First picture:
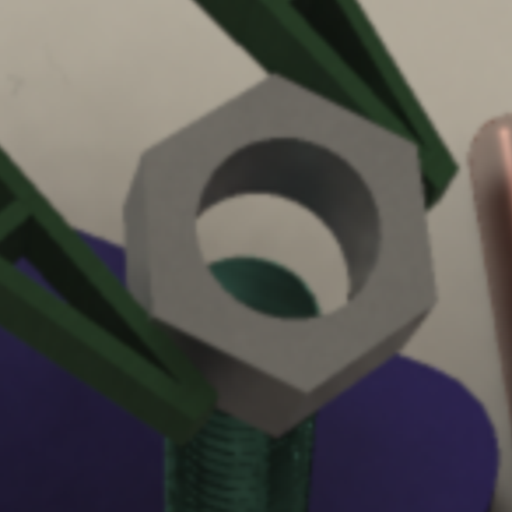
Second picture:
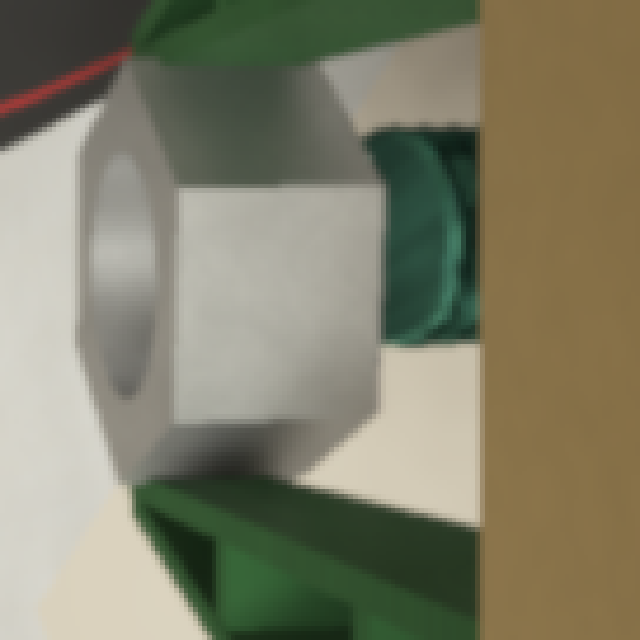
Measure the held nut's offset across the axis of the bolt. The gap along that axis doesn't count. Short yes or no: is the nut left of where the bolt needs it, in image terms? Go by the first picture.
No
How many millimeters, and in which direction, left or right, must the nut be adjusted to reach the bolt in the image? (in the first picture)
1.5 mm, left
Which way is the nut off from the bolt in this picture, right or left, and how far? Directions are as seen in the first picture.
Right, 1.5 mm
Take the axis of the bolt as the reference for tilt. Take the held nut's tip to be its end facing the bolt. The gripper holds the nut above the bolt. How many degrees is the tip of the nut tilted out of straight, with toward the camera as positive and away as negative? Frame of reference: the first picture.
-10°
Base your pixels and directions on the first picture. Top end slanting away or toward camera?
toward
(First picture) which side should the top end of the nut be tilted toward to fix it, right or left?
left
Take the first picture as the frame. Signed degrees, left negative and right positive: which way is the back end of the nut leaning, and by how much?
+10°
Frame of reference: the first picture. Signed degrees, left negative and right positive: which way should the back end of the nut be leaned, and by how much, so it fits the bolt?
-10°
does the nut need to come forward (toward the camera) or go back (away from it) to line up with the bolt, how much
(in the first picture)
forward, 1.5 mm
